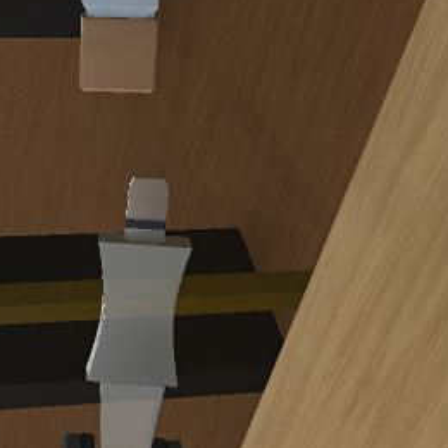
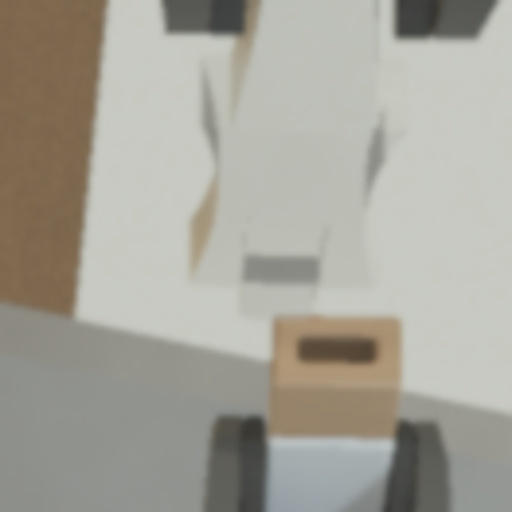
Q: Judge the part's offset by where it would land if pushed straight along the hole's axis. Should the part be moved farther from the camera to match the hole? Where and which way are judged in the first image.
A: Yes
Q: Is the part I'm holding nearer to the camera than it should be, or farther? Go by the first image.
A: It's nearer than it should be.
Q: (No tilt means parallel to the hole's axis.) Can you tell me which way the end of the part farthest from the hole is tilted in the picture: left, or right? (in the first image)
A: Left
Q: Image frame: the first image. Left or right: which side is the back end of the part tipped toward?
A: Left
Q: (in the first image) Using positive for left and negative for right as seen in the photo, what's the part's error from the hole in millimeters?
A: -4.5 mm
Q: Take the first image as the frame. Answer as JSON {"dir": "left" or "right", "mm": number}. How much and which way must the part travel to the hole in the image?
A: {"dir": "left", "mm": 4.5}
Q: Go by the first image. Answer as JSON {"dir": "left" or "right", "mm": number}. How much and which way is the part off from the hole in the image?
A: {"dir": "right", "mm": 4.5}
